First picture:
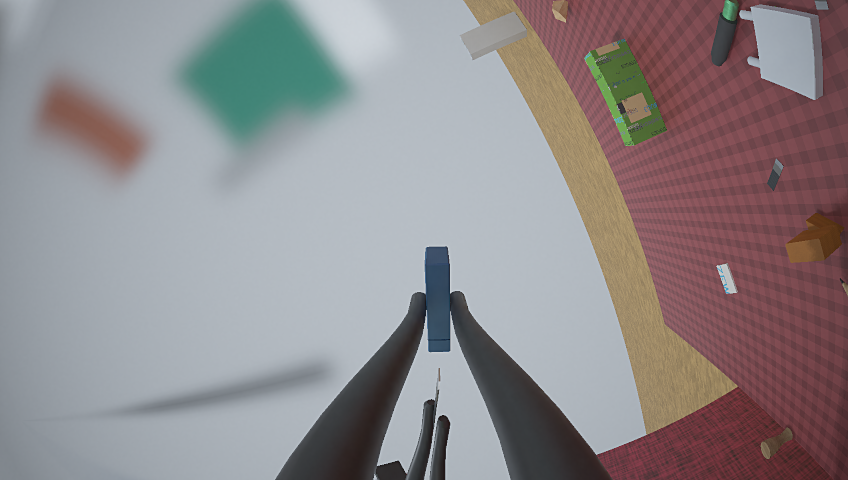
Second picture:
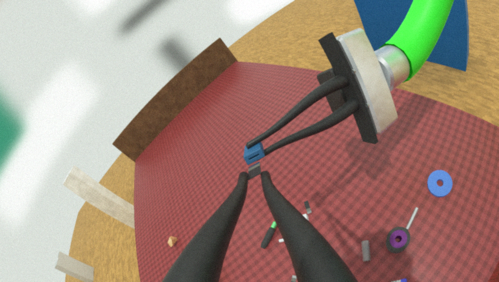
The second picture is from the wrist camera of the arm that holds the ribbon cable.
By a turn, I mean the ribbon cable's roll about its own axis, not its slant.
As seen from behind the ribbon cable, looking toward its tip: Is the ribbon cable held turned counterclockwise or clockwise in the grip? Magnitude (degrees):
counterclockwise, 27°
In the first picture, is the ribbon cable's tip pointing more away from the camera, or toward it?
toward
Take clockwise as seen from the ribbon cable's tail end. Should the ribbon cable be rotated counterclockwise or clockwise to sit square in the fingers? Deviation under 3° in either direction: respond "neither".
clockwise
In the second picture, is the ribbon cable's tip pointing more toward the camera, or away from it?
away
